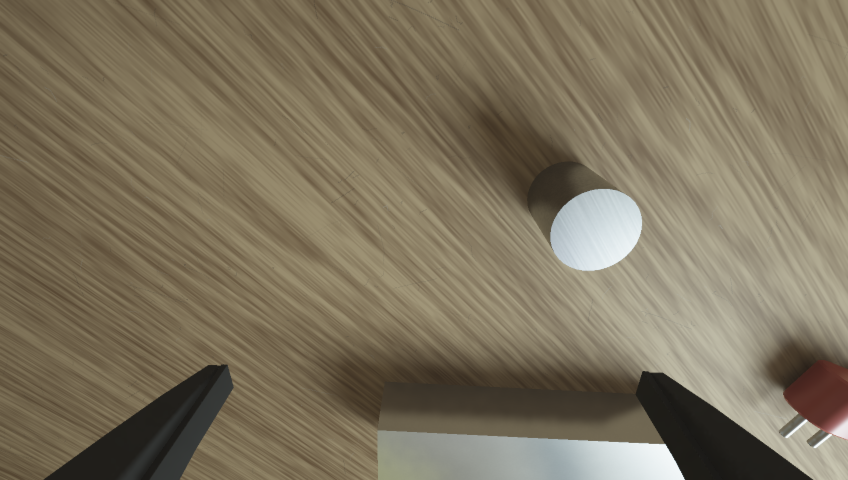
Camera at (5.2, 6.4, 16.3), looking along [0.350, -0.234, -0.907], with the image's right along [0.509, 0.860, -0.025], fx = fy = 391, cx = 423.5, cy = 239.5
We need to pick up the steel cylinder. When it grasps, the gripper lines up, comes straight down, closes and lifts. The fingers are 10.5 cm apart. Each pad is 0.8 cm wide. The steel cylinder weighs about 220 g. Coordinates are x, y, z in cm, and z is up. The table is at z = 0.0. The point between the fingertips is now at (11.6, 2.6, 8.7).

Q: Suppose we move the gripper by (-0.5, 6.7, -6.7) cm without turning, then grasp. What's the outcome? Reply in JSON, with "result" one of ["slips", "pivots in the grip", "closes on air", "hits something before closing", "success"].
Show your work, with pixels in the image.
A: Open fingertips: (440, 168) and (727, 169)
Their height above the table: 1.9 cm
Way in: clear.
The fingers overlap it by 1.8 cm from their tips.
They meet a corner or a slope.
That's too steep for friction to hold.
Answer: {"result": "slips"}
